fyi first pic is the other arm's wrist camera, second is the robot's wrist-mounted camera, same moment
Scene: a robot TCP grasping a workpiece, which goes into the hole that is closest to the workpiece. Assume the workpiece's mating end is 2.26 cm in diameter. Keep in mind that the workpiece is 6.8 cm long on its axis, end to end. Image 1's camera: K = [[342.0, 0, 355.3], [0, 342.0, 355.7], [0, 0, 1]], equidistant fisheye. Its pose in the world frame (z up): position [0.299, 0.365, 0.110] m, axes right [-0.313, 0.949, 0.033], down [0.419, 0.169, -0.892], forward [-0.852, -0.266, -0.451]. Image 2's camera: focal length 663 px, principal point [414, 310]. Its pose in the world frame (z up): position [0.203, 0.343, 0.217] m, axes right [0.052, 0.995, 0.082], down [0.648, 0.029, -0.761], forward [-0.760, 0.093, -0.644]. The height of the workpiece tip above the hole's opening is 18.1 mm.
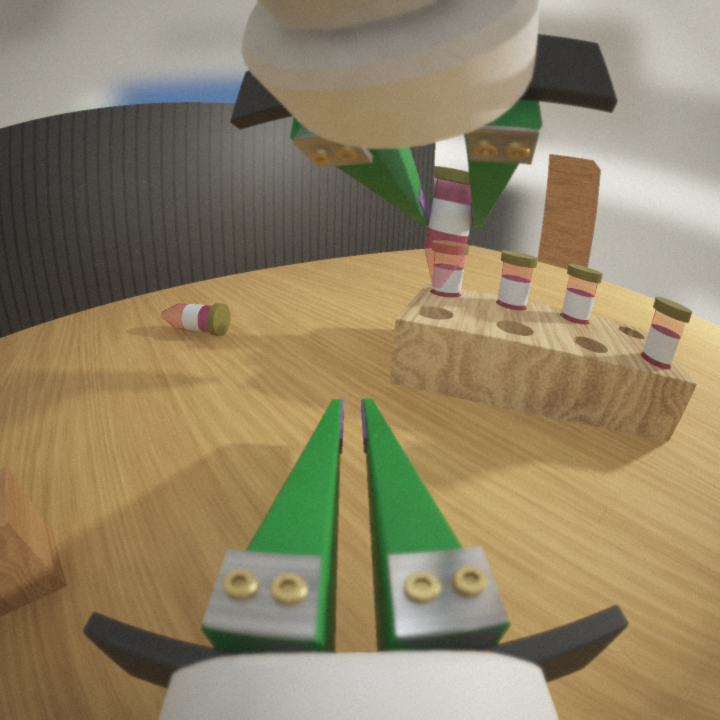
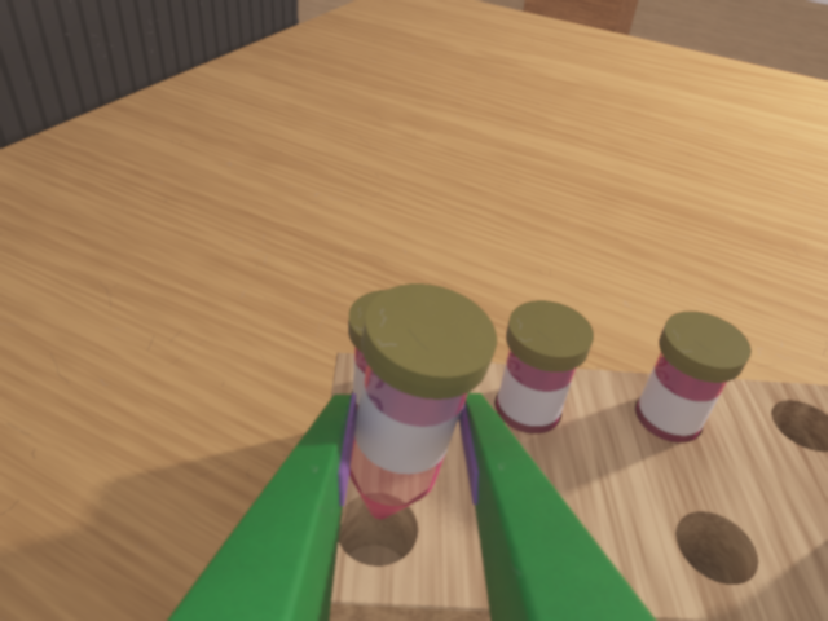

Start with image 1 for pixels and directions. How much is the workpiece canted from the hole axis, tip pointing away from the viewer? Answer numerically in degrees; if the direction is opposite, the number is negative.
2
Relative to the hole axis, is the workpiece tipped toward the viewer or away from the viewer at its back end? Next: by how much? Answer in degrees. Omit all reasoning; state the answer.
toward, 2°
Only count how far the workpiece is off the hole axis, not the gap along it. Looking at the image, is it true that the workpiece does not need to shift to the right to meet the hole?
No
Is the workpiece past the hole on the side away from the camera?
No
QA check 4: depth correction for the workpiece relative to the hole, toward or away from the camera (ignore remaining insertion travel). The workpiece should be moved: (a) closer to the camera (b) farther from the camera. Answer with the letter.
b
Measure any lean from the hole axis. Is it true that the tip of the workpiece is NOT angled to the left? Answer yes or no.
no
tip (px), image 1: [436, 286]
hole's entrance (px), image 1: [434, 312]
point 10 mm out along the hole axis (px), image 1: [436, 297]
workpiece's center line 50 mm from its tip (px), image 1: [453, 203]
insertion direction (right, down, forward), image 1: [-0.03, 0.89, 0.45]
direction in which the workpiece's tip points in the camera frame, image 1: [-0.12, 0.86, 0.50]
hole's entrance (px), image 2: [377, 527]
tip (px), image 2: [379, 509]
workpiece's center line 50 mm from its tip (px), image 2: [414, 387]
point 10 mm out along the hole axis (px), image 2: [379, 508]
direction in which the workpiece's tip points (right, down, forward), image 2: [-0.19, 0.74, 0.65]
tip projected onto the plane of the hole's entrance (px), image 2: [376, 545]
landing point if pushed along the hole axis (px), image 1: [433, 315]
